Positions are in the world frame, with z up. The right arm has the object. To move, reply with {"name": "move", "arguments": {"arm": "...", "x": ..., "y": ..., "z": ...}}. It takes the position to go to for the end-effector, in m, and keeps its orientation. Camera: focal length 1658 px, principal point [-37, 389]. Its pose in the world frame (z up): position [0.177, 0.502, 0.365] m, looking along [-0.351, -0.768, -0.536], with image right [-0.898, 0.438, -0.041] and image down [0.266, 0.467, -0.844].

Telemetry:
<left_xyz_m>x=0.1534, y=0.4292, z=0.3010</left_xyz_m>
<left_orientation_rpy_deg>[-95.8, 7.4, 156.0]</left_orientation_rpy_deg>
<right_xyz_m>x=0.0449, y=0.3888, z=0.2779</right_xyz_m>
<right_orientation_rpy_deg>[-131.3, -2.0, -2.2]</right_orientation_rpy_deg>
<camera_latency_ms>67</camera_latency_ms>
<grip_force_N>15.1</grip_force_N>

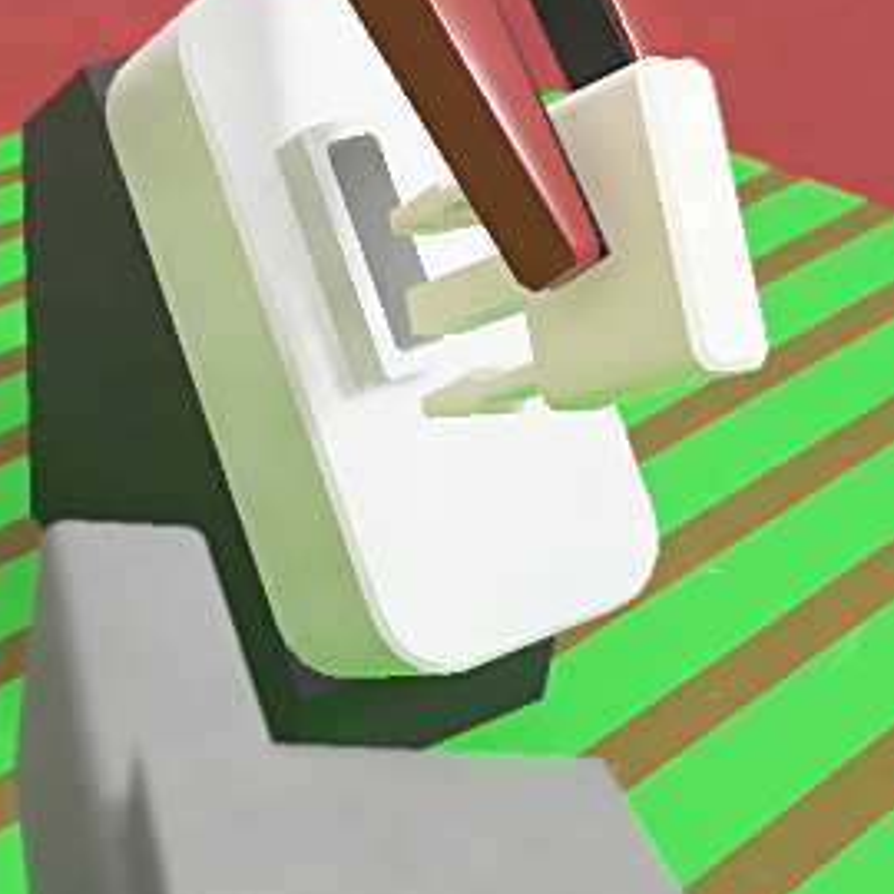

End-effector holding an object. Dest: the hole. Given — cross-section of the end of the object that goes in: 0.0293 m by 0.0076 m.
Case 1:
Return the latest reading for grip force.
15.1 N
